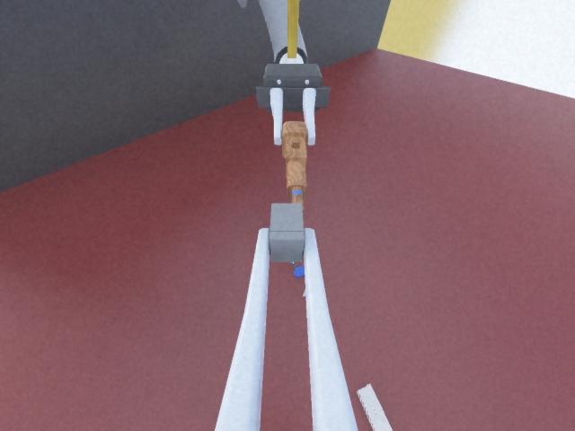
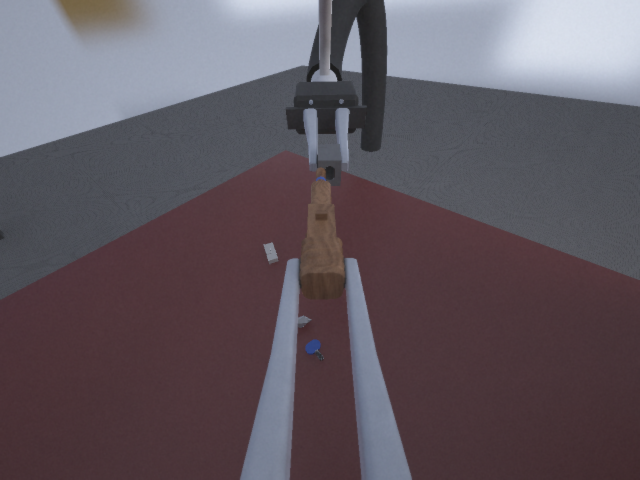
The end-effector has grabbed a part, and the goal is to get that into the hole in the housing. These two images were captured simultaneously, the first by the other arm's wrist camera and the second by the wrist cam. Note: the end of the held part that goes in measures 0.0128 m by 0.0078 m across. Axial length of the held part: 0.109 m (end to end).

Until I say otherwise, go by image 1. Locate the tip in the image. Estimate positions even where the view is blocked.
[297, 214]

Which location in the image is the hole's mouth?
[286, 216]

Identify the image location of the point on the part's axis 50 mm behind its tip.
[295, 169]

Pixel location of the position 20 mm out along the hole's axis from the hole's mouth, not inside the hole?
[286, 196]

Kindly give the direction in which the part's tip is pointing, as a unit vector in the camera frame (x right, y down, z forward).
[0.00, 0.74, -0.68]

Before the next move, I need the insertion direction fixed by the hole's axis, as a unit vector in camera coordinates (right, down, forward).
[0.00, 0.74, -0.68]

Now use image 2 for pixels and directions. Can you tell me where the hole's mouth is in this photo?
[329, 173]

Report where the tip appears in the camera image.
[320, 174]

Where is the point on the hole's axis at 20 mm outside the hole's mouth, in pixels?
[330, 187]

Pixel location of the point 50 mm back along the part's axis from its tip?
[321, 213]

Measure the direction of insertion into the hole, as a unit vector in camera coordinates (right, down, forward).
[-0.01, -0.73, 0.69]

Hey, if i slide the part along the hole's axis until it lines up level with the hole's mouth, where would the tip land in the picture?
[320, 173]

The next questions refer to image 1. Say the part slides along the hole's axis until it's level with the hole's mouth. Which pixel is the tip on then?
[297, 215]

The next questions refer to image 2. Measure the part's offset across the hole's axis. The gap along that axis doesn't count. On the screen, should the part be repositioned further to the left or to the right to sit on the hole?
It should be repositioned further to the right.

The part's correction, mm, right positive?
7.4 mm

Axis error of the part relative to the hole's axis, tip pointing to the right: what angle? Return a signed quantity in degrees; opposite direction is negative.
0

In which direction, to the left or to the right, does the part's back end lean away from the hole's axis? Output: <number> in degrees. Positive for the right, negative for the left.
0

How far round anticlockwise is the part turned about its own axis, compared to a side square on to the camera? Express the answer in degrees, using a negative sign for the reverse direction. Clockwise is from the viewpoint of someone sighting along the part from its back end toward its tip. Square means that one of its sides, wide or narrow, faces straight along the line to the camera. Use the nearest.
0
